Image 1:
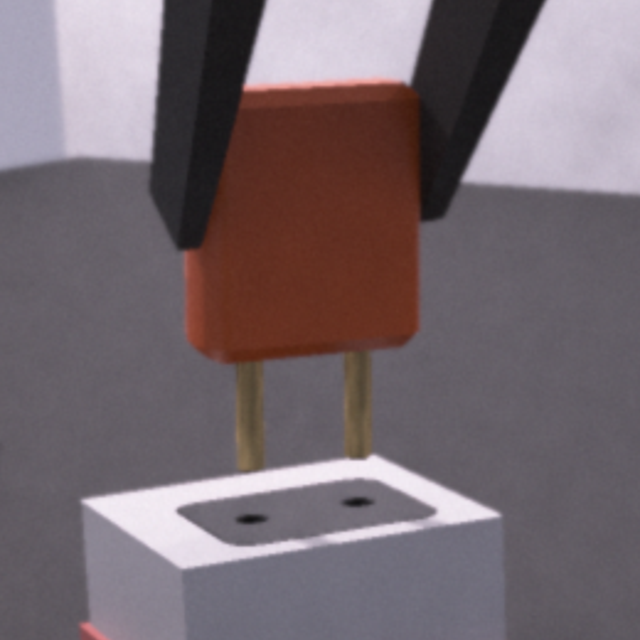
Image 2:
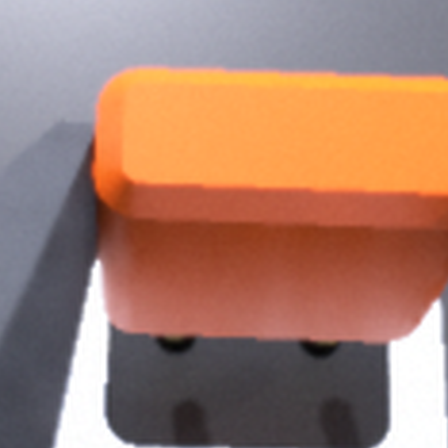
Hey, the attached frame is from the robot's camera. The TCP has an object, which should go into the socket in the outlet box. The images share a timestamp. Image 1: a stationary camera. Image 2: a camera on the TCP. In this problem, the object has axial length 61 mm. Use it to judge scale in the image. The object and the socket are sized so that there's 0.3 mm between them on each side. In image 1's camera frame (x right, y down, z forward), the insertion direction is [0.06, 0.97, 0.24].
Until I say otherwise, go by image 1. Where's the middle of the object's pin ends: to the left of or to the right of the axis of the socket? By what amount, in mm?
Right, 0.3 mm

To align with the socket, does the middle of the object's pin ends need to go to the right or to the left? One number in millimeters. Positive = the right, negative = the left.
-0.3

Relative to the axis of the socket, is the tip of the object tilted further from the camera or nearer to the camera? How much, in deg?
Nearer, 1°

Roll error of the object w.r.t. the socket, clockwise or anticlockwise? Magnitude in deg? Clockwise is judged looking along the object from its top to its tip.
0°

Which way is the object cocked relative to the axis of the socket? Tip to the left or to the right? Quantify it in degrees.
Left, 2°

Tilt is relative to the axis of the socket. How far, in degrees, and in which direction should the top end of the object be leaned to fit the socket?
2° to the left

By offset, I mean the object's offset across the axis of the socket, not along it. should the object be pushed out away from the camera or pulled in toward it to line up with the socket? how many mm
pushed out away from the camera, 0.9 mm

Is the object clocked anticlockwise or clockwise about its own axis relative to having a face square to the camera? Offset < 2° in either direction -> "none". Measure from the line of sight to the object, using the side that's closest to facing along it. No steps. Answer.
Anticlockwise
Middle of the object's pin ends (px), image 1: [304, 464]
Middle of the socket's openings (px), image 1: [305, 510]
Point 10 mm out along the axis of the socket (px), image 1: [302, 451]
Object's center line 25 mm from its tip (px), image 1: [303, 312]
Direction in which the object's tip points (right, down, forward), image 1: [0.03, 0.97, 0.23]
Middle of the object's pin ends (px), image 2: [249, 326]
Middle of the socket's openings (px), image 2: [247, 336]
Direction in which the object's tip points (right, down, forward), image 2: [-0.01, 0.44, 0.90]
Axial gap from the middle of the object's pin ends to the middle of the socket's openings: 8.0 mm
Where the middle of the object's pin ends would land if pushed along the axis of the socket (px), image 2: [247, 344]
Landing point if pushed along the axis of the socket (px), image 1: [307, 512]
